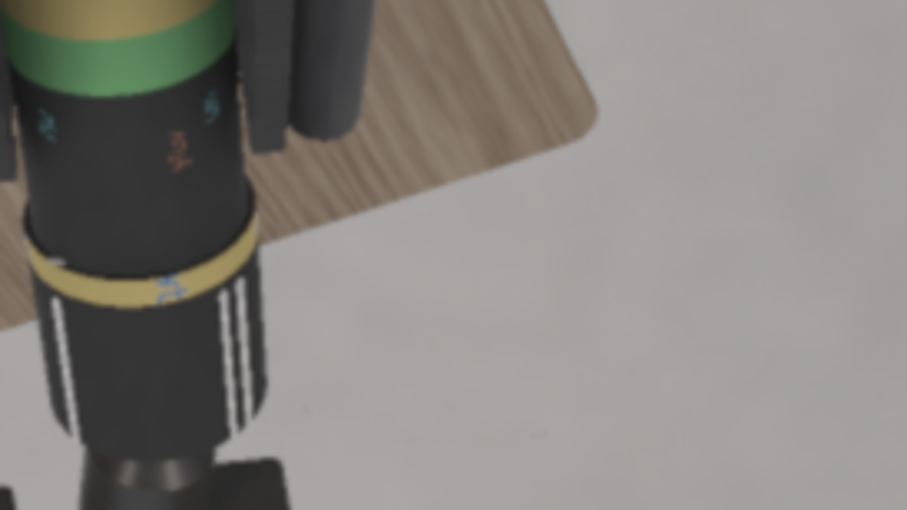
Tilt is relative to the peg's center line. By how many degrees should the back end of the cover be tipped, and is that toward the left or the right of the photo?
10°, toward the right.
